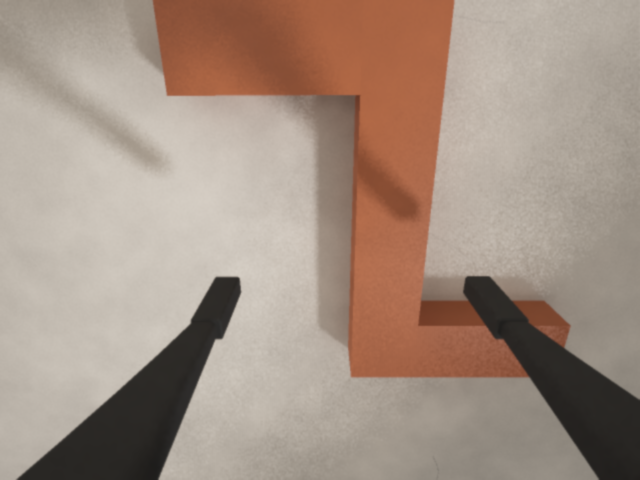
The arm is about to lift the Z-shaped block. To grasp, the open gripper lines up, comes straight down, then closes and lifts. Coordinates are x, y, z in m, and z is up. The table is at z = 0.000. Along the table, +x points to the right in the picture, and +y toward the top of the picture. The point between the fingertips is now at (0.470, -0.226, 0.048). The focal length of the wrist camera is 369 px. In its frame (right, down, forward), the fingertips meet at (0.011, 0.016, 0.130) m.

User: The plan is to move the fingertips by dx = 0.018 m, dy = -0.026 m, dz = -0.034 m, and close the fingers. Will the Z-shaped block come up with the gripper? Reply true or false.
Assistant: true

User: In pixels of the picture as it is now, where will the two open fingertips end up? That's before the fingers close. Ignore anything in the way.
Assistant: (298, 297) and (467, 297)

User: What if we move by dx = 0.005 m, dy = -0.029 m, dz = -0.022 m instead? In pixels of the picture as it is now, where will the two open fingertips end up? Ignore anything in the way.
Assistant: (268, 320) and (447, 319)

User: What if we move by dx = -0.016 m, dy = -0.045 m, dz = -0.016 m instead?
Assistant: (220, 357) and (399, 357)

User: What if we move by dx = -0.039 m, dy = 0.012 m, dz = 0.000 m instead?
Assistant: (124, 253) and (353, 252)
